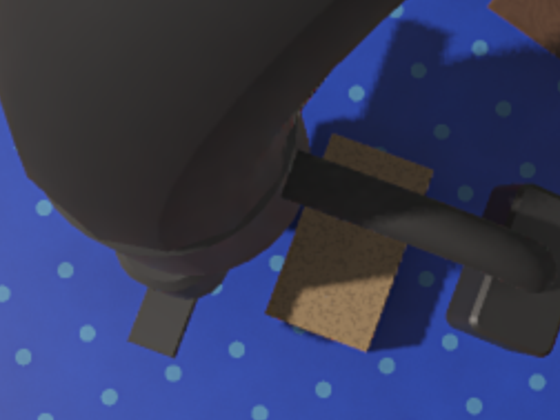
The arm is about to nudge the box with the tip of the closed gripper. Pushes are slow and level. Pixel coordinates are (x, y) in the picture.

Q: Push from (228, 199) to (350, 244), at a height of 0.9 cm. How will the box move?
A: It slides along with almost no turn.
